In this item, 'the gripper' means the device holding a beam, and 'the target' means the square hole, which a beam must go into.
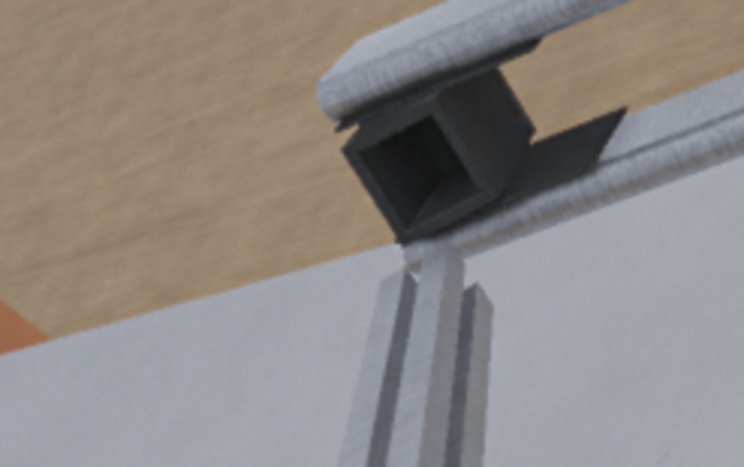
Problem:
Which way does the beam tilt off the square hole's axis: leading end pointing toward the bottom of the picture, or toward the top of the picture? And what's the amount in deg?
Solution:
Down, 7°
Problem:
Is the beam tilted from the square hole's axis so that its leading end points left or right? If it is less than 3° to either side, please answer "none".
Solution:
Left
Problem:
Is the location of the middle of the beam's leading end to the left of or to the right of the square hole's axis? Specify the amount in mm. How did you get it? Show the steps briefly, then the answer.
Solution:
Leading end at (437, 293), square hole at (418, 174)
Gap along the axis ≈ 10.7 mm
Pushed straight in, it lands at (457, 258)
Its miss has a component of 36.8 px right
Scale that way ≈ 7.77 px/mm
Offset = 36.8 / 7.77 = 4.7 mm
Answer: Right, 4.7 mm
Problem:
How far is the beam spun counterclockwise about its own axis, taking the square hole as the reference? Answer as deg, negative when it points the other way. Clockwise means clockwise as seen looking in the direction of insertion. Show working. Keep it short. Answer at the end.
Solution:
Across its leading end, its midline runs from (403, 314) to (471, 272)
Matched to the square hole, that would run from (402, 313) to (472, 273)
So it's rolled about 1° counterclockwise
Answer: 1
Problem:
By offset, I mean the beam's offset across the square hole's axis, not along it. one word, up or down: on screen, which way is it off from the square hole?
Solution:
down
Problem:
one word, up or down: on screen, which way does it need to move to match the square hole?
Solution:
up
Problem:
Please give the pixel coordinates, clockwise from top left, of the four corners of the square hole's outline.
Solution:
(357, 155), (431, 115), (479, 193), (406, 231)
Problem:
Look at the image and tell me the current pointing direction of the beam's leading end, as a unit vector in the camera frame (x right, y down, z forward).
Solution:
[-0.01, -0.42, 0.91]
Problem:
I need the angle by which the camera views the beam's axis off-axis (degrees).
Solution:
17°
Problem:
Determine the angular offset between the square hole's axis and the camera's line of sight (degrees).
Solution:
26°
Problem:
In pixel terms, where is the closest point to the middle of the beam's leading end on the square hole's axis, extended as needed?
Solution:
(396, 206)
